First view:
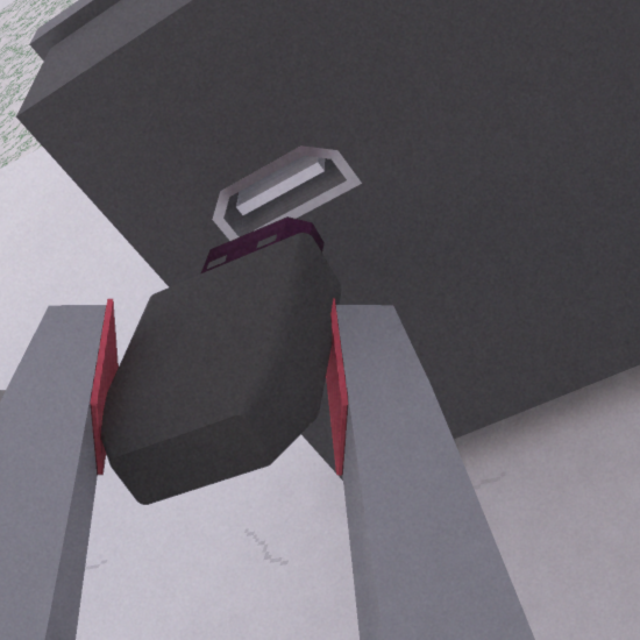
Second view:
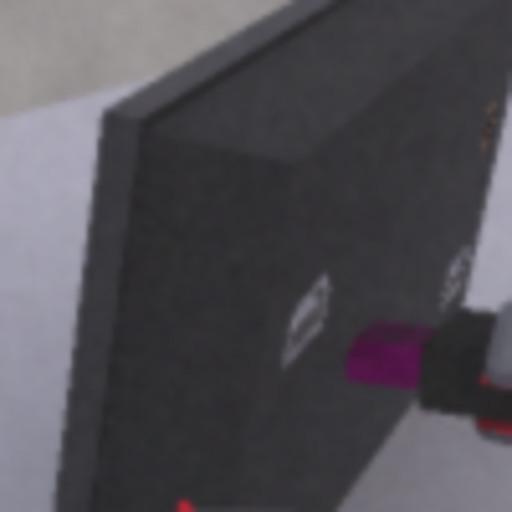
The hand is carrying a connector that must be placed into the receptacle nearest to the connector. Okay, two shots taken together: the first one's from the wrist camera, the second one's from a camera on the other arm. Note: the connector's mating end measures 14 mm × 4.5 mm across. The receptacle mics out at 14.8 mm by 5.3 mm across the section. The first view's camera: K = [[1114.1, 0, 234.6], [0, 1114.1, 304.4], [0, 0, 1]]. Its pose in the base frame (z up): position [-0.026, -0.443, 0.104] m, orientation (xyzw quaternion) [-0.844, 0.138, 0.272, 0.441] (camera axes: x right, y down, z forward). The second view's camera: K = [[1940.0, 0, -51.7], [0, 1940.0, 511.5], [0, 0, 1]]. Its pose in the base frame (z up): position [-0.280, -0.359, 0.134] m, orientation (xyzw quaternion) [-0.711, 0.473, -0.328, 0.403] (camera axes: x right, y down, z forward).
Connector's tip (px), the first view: (258, 248)
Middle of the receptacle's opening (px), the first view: (279, 193)
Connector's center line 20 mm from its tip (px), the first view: (224, 354)
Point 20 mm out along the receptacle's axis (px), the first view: (266, 302)
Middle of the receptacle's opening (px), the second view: (307, 317)
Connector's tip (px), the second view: (361, 347)
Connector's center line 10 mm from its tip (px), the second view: (446, 358)
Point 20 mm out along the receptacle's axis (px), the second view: (472, 357)
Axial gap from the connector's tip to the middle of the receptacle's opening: 7.6 mm
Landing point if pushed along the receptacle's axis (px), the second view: (299, 331)
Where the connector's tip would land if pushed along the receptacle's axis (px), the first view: (263, 209)
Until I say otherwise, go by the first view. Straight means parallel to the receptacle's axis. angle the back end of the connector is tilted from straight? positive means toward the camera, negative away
+5°
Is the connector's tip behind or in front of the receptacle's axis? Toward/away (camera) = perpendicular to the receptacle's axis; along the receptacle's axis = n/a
Behind
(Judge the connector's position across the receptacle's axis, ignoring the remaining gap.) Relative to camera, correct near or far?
Near
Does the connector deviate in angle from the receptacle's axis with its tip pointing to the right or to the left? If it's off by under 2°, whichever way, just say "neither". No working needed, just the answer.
Right
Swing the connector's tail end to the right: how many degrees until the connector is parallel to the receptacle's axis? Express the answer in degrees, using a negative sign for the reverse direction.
5
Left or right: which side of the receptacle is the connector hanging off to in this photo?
left
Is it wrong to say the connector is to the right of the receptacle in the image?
Yes
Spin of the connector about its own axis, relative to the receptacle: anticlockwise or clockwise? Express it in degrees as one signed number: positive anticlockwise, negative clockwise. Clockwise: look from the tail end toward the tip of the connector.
-5
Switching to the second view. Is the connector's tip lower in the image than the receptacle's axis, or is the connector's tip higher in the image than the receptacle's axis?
Lower
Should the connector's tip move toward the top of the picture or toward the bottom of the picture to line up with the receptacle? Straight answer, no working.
Up
